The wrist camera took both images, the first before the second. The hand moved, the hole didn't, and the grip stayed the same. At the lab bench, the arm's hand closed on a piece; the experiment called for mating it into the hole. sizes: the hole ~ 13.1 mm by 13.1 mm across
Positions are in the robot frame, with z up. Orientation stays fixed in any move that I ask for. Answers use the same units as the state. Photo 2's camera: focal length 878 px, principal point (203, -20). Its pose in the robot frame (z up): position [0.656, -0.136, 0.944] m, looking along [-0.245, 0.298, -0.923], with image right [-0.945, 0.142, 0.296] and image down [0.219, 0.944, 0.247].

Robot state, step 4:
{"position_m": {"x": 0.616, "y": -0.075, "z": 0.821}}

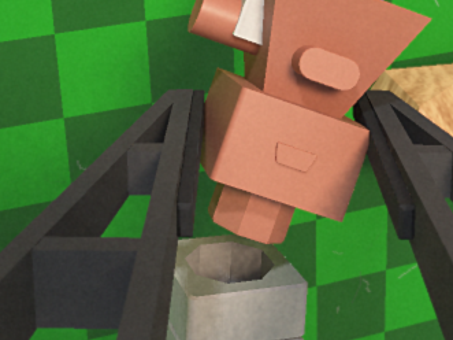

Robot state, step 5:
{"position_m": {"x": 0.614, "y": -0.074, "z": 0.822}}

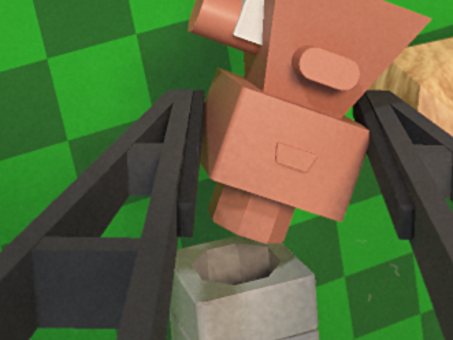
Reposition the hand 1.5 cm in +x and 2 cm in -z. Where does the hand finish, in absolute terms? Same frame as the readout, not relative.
{"x": 0.629, "y": -0.074, "z": 0.802}
